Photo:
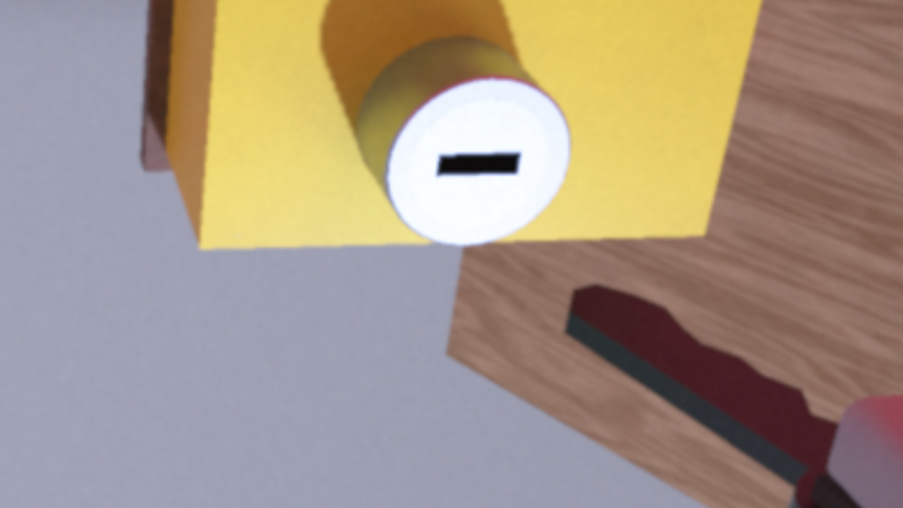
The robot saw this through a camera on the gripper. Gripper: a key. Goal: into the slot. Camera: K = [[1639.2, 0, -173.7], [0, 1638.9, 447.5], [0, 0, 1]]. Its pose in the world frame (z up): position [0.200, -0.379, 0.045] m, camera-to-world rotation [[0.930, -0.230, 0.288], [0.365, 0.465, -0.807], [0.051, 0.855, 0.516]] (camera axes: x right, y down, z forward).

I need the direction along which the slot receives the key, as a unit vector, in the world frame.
[0.41, -0.91, 0.00]

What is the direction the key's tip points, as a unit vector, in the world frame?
[0.05, -1.00, -0.04]

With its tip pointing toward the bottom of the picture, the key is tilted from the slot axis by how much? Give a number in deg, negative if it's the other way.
-1

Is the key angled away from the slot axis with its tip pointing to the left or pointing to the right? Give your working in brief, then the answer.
Tip at [582, 297]
20 mm back along its center line: [753, 405]
If it were straight, that would be at [669, 407]
The difference has a component of 92.5 px to the right
At about 12.78 px/mm, that's 92.5 / 12.78 = 7.2 mm
Its rear end leans asin(7.2 / 20) = 21° that way, so its tip points to the left
Final answer: left
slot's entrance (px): [478, 164]
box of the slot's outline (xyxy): [434, 150, 522, 177]
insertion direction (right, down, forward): [0.05, -0.52, 0.85]
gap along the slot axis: 32.6 mm
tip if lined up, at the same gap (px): [583, 298]
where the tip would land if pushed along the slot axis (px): [477, 162]
